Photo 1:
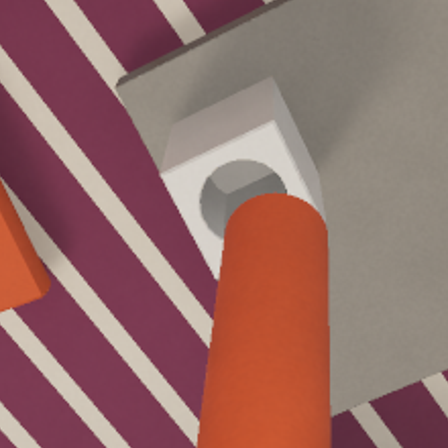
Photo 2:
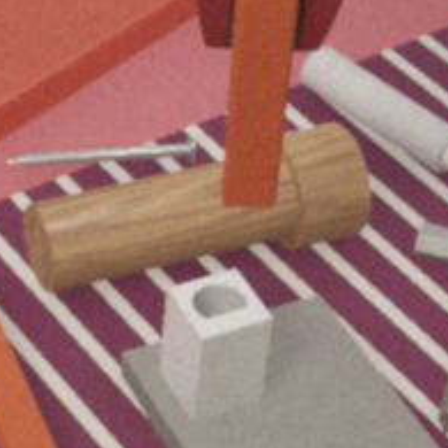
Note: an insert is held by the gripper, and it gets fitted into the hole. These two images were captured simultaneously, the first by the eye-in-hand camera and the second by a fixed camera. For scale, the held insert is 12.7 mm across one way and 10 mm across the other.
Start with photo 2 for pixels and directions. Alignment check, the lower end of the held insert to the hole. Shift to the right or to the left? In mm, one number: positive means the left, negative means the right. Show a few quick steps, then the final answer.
Leading end at [248, 197], hole at [219, 302]
Gap along the axis ≈ 28.2 mm
Pushed straight in, it lands at [237, 287]
Its miss has a component of 15.6 px to the right
Scale that way ≈ 4.23 px/mm
Offset = 15.6 / 4.23 = 3.7 mm
Answer: +3.7
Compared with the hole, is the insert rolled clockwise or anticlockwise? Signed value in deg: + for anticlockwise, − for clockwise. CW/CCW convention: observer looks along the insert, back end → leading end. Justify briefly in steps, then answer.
Across its leading end, its midline runs from [223, 197] to [273, 197]
Matched to the hole, that would run from [226, 205] to [270, 189]
So it's rolled about 24° clockwise
Answer: -24
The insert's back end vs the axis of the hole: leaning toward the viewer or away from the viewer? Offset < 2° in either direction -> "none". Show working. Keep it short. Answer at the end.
If it were straight, the insert would be seen about 50° from end-on
It's seen about 40° from end-on
Its back end leans 50 - 40 = 10° toward the viewer, so its leading end points away from the viewer
Answer: Toward
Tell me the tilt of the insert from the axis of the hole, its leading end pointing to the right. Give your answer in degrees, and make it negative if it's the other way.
+1
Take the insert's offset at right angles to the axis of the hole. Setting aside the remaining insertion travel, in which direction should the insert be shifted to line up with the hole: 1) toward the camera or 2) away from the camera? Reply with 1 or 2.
1
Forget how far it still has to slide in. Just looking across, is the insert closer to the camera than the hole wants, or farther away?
farther away
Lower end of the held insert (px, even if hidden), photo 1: [276, 236]
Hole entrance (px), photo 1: [244, 203]
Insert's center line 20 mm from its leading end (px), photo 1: [270, 329]
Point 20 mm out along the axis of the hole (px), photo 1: [242, 252]
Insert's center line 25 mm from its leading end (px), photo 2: [255, 123]
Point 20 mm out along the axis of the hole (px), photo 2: [227, 238]
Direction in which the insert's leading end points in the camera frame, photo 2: [0.03, 0.61, 0.79]
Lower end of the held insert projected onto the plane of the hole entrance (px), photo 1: [273, 168]
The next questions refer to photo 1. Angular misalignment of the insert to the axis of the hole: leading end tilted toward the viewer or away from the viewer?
Toward
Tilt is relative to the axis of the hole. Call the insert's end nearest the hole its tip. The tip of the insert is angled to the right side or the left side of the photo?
It is angled to the right side.
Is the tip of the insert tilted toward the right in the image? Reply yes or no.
yes
